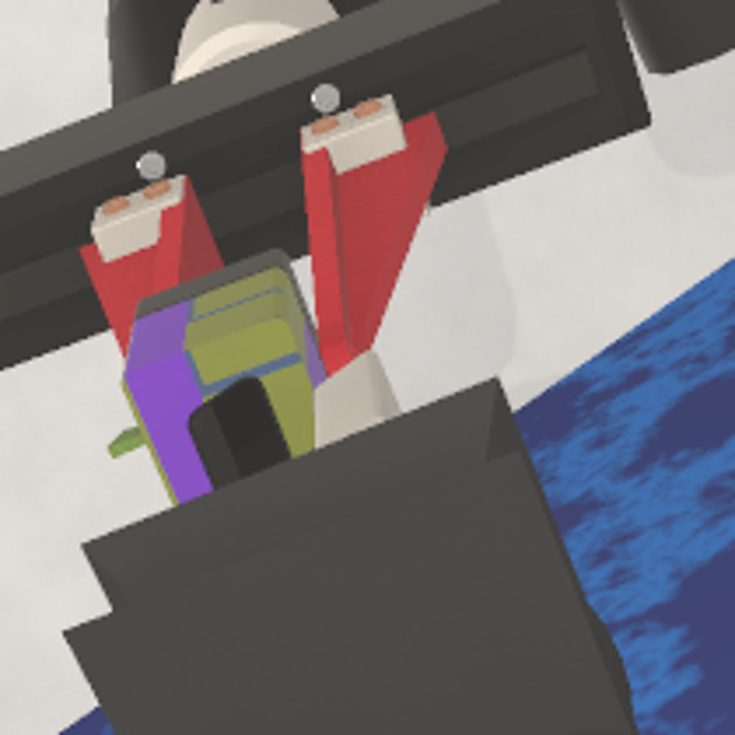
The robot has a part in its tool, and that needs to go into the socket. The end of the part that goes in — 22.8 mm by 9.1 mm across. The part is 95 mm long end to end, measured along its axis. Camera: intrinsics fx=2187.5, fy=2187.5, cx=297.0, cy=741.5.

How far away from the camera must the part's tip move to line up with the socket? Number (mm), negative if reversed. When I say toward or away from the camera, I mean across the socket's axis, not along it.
6
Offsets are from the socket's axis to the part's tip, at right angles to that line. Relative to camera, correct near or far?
Far
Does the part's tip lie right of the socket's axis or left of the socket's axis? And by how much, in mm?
15 mm right
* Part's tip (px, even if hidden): (374, 443)
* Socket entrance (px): (253, 475)
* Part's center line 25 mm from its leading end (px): (384, 520)
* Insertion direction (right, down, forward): [-0.01, -0.46, 0.89]
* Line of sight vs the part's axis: 20°
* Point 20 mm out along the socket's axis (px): (251, 536)
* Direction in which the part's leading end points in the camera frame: [-0.01, -0.46, 0.89]
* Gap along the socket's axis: 6 mm
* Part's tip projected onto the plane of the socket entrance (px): (373, 427)
